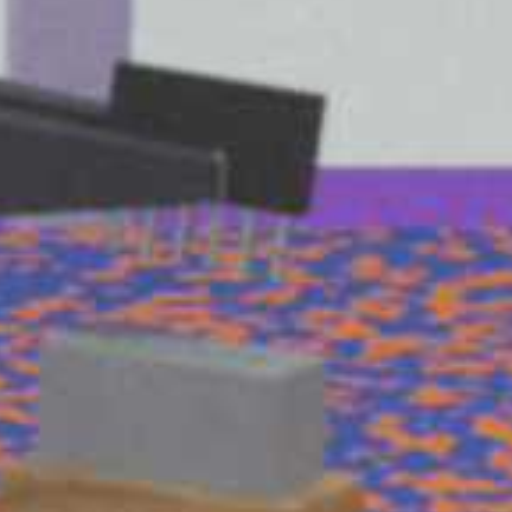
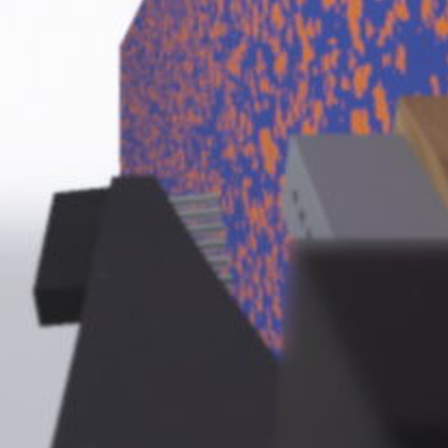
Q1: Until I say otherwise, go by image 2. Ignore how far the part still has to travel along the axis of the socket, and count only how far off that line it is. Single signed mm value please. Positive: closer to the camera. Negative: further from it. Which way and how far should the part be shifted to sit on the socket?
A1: 1.1
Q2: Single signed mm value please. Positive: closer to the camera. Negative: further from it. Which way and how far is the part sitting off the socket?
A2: -1.1
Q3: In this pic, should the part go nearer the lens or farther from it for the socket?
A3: Nearer
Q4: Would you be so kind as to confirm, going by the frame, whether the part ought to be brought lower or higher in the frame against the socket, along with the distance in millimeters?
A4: Lower, 2.0 mm
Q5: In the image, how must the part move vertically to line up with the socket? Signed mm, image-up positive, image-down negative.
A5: -2.0 mm
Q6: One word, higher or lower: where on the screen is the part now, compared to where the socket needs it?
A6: higher
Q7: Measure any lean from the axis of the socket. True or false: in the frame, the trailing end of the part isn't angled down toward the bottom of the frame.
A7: False
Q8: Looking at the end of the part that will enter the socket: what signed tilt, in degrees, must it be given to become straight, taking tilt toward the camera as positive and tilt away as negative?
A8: -9°
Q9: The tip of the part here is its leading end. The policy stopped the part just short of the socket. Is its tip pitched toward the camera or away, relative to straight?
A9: Its tip is pitched toward the camera.
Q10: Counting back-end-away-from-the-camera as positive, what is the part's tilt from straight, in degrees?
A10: 9 degrees
